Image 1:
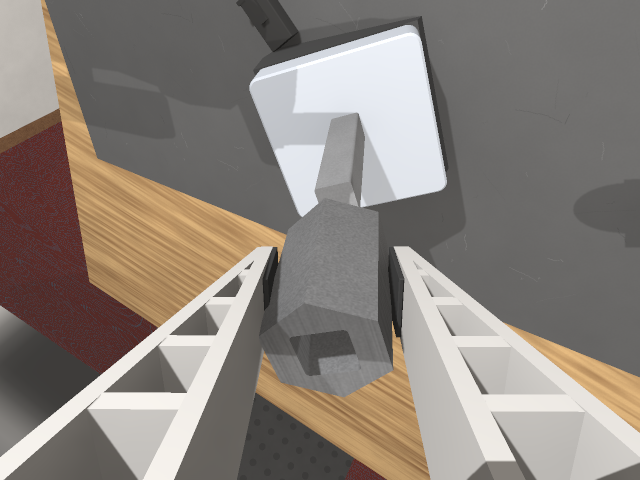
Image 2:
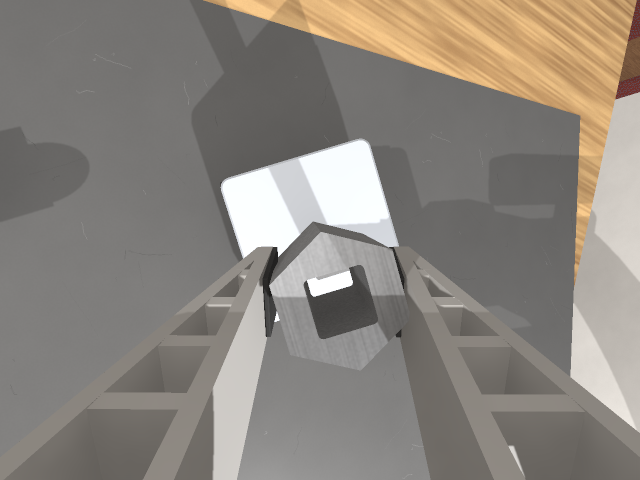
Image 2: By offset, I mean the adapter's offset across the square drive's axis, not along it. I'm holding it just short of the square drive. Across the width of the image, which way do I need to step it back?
To the right.
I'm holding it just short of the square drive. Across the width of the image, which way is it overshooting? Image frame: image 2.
To the left.
